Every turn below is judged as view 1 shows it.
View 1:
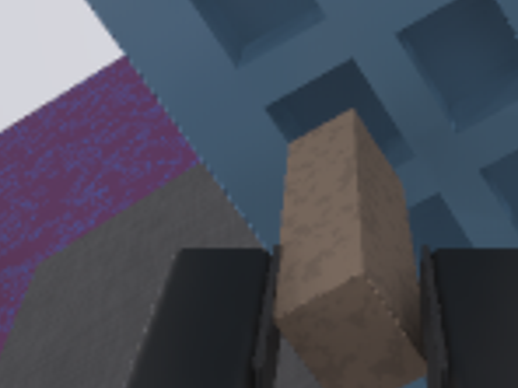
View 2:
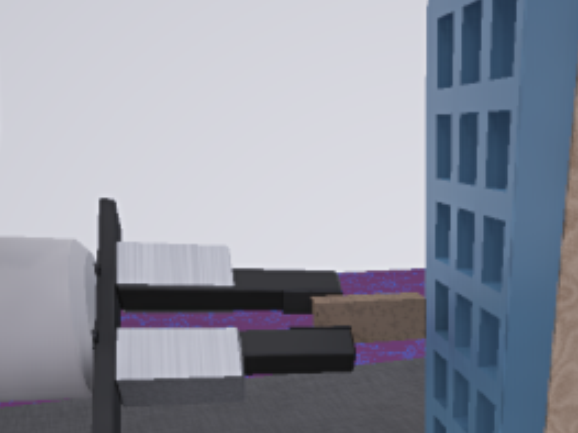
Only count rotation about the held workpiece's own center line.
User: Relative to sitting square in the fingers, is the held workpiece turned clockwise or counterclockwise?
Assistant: counterclockwise
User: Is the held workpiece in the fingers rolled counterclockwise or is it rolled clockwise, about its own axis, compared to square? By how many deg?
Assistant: 31° counterclockwise
